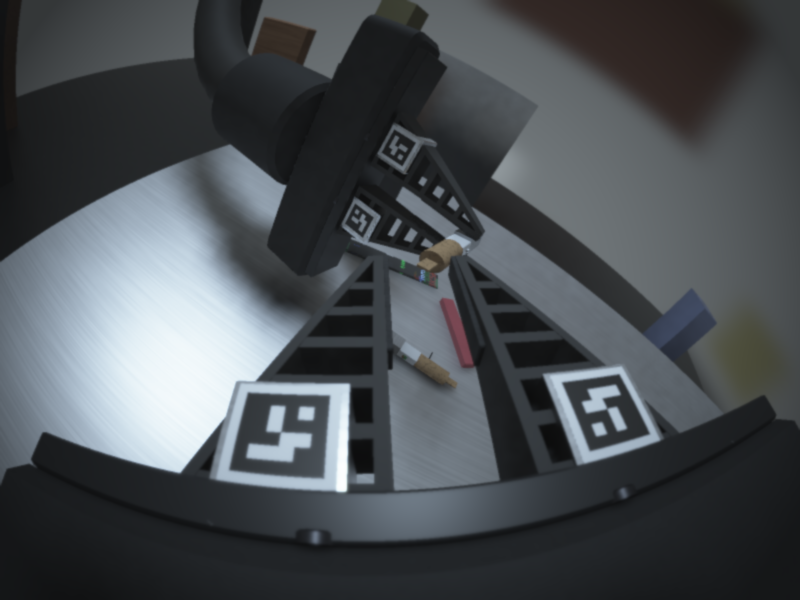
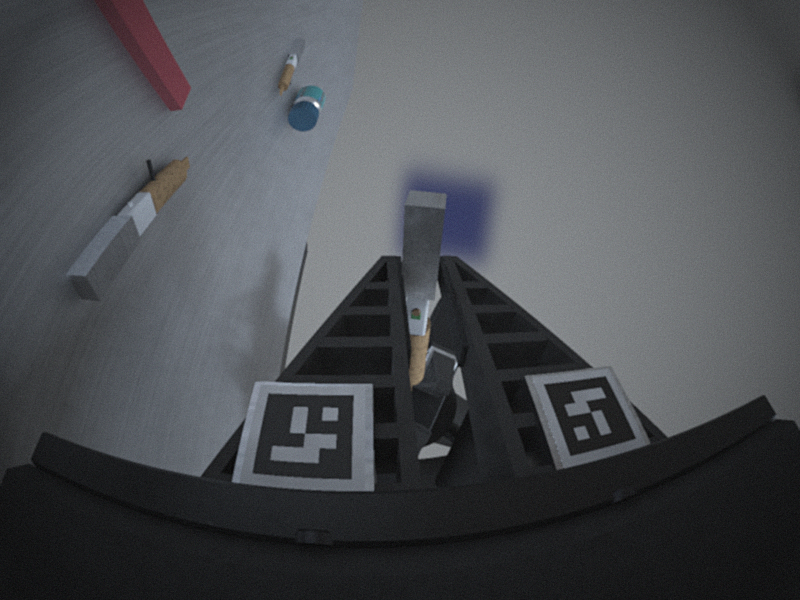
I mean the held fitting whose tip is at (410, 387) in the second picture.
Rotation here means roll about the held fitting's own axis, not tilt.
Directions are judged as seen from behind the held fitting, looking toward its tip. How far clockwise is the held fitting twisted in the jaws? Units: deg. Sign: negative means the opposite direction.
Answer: 12

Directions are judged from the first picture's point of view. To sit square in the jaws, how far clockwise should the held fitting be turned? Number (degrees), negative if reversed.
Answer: 12
